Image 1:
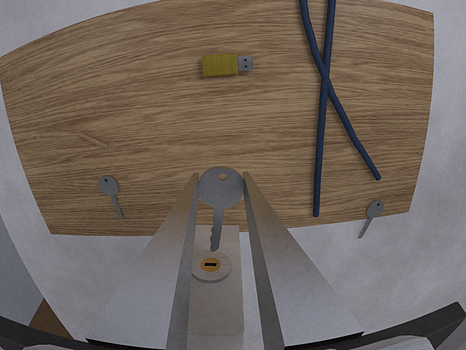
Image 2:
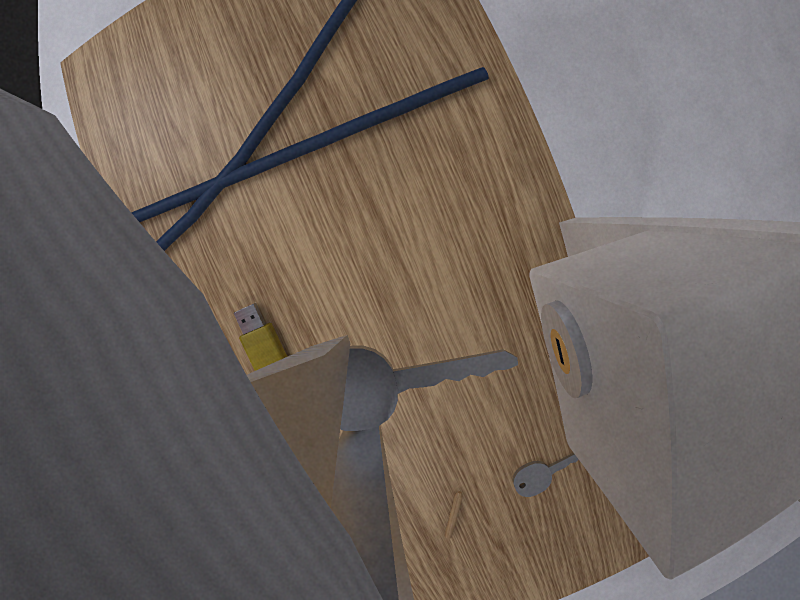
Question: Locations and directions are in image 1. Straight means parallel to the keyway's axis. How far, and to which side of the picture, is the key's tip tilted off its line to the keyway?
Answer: 8° to the left

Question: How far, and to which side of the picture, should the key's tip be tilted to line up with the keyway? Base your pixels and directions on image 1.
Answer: 8° to the right

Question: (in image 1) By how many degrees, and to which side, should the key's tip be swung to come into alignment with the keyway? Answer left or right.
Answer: 8 degrees, right

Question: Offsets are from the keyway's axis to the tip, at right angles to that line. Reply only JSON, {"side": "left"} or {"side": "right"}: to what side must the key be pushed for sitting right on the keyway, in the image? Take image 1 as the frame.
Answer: {"side": "left"}

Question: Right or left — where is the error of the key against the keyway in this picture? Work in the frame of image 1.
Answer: Right

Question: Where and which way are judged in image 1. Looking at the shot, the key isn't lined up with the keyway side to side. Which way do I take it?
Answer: Left
